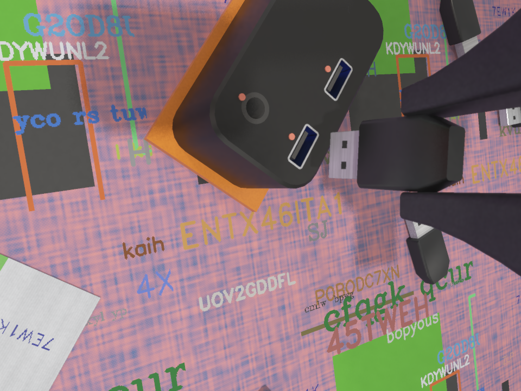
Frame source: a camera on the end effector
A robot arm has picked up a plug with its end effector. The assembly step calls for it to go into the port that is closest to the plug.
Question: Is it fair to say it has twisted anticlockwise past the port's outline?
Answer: Yes
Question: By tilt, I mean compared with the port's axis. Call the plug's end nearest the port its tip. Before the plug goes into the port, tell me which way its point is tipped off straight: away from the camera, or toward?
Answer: Toward
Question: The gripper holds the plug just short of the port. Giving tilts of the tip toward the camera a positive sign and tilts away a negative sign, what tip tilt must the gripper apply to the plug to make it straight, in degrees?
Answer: -4°
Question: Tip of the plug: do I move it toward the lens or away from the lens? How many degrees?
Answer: Away from the lens, 4°
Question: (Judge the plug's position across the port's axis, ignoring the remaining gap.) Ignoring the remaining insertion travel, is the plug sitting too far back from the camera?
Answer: No.
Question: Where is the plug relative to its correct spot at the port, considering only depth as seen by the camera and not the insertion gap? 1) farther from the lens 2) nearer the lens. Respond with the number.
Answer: 2
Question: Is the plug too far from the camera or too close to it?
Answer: Too close to the camera, by 3.0 mm.
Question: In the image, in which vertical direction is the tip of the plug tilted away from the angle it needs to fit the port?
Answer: Up
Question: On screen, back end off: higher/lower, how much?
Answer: Lower, 3°
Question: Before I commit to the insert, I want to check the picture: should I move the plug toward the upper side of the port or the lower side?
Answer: Move it toward the upper side in the picture.
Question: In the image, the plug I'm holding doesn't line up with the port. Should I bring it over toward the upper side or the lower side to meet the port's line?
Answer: upper
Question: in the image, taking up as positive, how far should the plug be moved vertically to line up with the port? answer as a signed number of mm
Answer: +3.6 mm
